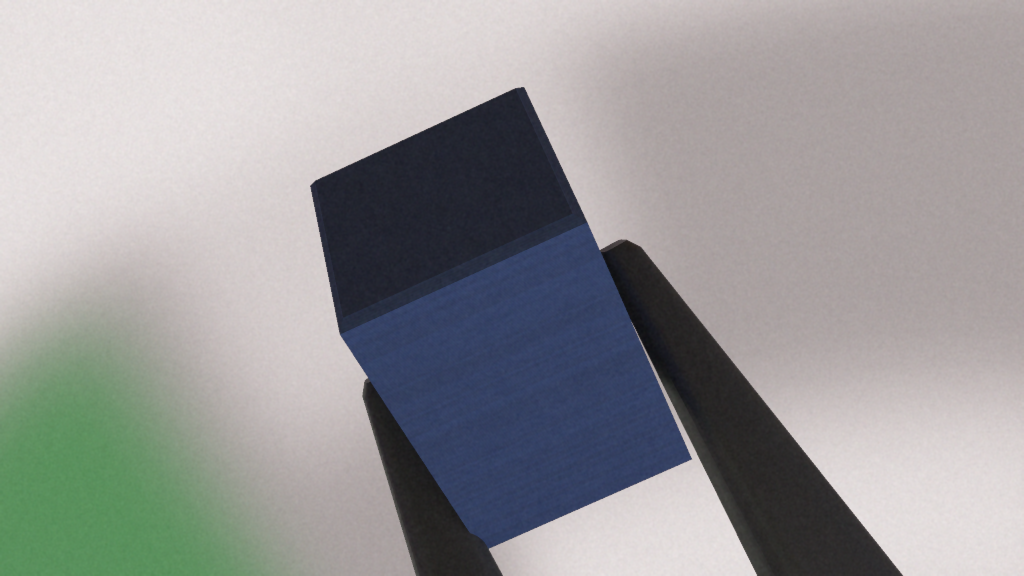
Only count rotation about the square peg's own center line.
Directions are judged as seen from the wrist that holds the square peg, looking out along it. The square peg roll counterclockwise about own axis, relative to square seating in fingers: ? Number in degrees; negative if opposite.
13

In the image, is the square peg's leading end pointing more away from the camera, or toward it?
Toward

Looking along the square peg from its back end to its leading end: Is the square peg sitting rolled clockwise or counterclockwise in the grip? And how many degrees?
13° counterclockwise

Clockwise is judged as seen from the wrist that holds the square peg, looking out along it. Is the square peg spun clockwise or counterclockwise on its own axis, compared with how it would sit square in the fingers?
Counterclockwise

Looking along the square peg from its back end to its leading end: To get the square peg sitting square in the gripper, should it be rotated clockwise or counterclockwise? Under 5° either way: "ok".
Clockwise
